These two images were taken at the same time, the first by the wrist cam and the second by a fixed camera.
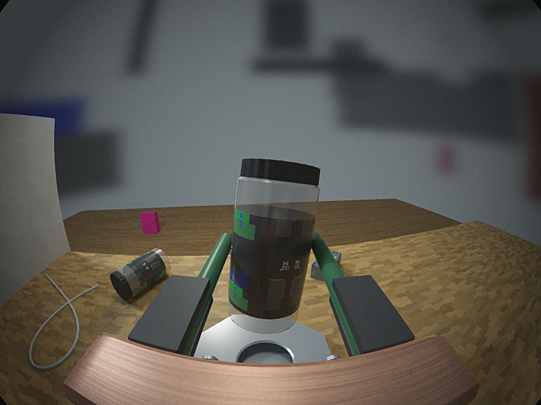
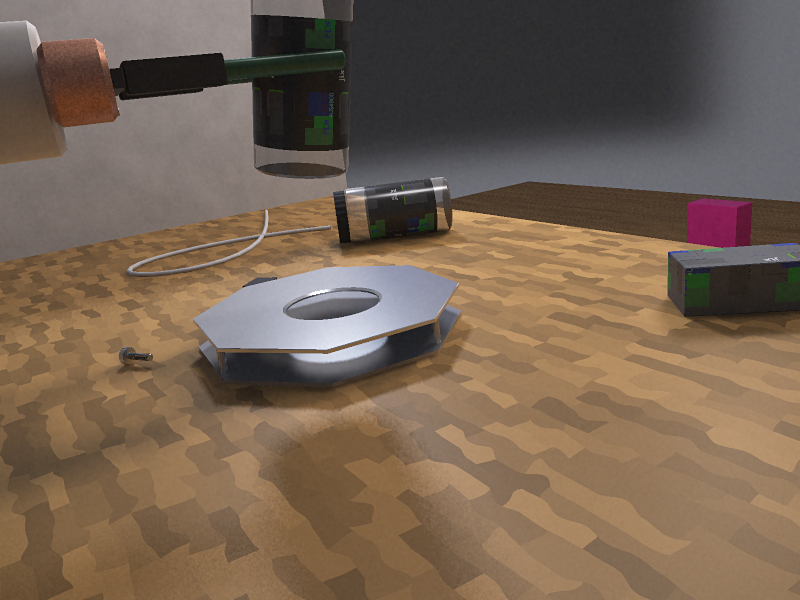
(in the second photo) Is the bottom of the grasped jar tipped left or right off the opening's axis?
left
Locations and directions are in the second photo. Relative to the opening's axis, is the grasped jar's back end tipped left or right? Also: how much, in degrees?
right, 9°
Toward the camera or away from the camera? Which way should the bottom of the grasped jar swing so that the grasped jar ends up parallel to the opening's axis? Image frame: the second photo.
toward
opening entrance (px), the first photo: (265,361)
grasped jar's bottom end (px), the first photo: (262,313)
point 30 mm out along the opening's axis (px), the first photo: (264,347)
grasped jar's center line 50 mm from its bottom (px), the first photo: (269,262)
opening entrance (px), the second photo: (332,302)
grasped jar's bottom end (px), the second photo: (301,170)
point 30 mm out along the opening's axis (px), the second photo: (326,260)
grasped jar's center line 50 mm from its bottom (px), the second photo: (301,89)
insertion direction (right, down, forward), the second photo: [0.11, 0.95, 0.31]
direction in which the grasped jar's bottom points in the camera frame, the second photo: [-0.06, 0.93, 0.36]
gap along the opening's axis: 91.9 mm
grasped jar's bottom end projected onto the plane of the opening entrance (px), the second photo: (322,304)
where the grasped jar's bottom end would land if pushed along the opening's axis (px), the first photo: (264,366)
